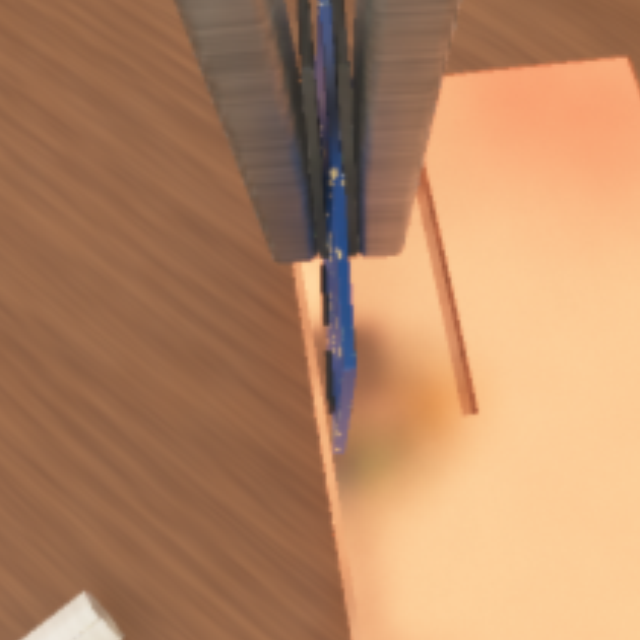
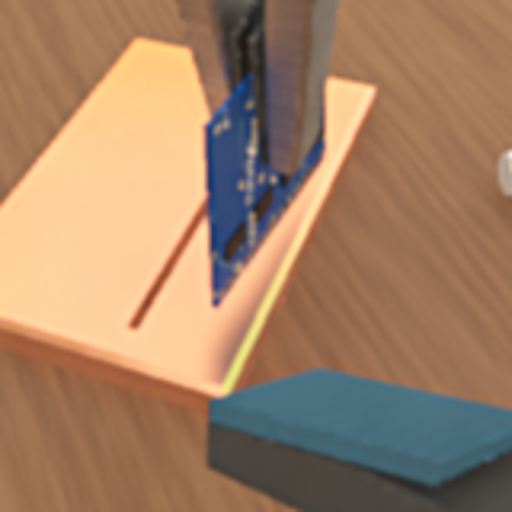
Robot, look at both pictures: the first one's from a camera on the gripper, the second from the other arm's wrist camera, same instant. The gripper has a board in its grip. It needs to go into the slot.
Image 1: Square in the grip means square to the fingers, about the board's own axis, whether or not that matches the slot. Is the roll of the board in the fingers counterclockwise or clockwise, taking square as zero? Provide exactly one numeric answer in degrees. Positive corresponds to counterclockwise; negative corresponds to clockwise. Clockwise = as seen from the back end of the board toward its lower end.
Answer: 0

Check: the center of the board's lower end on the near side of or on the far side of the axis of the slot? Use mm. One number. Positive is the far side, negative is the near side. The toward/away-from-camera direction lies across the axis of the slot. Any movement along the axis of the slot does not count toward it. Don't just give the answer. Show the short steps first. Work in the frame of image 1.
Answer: Image 1: lower end at (329, 283), slot at (437, 254)
Image 2: lower end at (272, 227), slot at (185, 239)
Let g be the gap along the axis, d the offset away from image 1's camera, and s the offset to the right in image 1
s ≈ -18.1 mm
In image 1 it looks -8.1 mm out along the axis: 0.43 g + 0.9 d + 0.11 s = -8.1
In image 2 it looks 1.9 mm out along the axis: 0.73 g - 0.54 d + 0.43 s = 1.9
Solving: g = 6.1 mm, d = -9.7 mm
Answer: -9.7

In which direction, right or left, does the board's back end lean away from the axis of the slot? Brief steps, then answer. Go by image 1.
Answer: Lower end at (329, 283)
30 mm back along its center line: (332, 204)
If it were straight, that would be at (325, 198)
The difference has a component of 8.1 px right
At about 7.12 px/mm, that's 8.1 / 7.12 = 1.1 mm
Its back end leans asin(1.1 / 30) = 2° that way, so its lower end points left
Answer: Right

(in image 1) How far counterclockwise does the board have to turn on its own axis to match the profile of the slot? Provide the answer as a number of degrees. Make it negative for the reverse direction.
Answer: 6

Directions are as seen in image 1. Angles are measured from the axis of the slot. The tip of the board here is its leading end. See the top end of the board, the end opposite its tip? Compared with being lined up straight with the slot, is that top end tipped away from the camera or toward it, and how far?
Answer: Toward the camera, 2 degrees.

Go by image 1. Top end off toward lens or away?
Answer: toward
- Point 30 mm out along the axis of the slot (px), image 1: (452, 169)
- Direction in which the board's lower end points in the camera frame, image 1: [-0.02, 0.31, 0.95]
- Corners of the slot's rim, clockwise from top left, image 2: (225, 162), (235, 165), (137, 330), (125, 327)
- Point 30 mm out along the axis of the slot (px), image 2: (180, 140)
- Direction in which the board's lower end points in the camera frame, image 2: [0.06, 0.84, 0.55]
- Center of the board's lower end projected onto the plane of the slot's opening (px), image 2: (272, 246)
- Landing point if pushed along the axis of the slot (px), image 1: (329, 297)

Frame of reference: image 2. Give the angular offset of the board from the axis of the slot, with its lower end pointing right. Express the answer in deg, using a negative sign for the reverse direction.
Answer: 1
